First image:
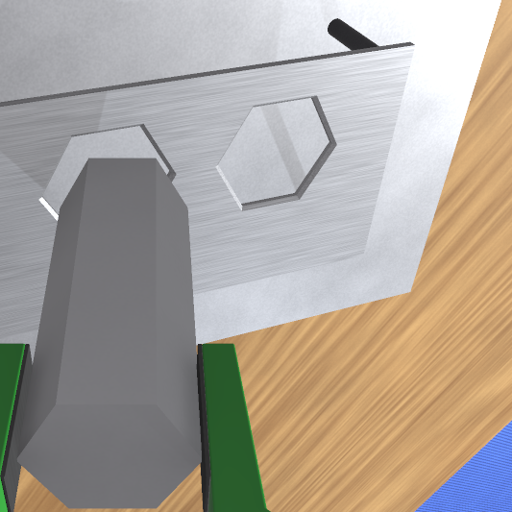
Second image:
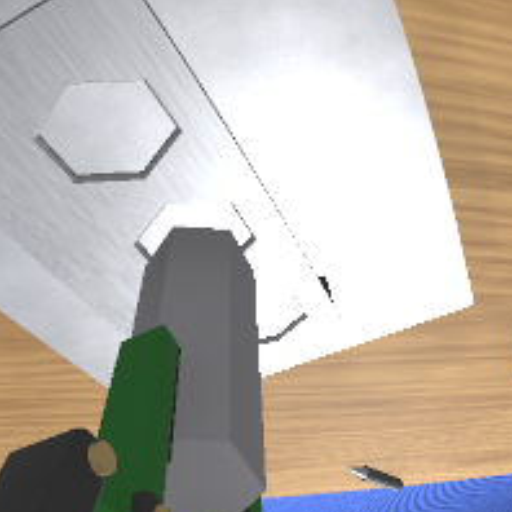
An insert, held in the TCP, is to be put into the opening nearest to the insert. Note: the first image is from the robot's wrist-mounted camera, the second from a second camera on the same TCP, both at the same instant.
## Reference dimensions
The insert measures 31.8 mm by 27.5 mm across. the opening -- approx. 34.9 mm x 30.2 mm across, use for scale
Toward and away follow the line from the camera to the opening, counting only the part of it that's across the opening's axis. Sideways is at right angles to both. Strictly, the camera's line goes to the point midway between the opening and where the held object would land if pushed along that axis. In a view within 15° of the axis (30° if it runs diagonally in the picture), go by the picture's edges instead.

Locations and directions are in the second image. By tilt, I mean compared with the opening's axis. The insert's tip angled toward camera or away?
away
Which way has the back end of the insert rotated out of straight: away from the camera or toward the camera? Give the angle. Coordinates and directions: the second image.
Toward the camera, 19.4°
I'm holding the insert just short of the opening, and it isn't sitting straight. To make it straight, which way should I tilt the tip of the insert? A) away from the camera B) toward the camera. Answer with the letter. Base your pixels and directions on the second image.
B
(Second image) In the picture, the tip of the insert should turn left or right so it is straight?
left
